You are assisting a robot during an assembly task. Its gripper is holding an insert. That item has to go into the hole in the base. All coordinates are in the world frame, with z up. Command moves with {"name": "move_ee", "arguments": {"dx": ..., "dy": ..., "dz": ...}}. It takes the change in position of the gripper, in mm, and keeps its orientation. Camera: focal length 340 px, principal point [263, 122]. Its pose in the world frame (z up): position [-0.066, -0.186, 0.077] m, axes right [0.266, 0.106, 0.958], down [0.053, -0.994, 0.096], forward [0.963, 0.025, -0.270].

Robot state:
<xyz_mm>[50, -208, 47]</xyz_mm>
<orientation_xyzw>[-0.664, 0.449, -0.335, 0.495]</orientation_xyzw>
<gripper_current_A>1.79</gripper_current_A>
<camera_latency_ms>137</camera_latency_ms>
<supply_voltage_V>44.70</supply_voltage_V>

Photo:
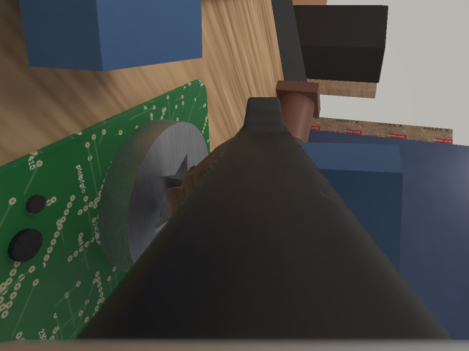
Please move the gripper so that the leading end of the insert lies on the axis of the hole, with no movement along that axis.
{"name": "move_ee", "arguments": {"dx": 9, "dy": 0, "dz": 0}}
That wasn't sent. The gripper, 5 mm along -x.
{"name": "move_ee", "arguments": {"dx": -5, "dy": 0, "dz": 0}}
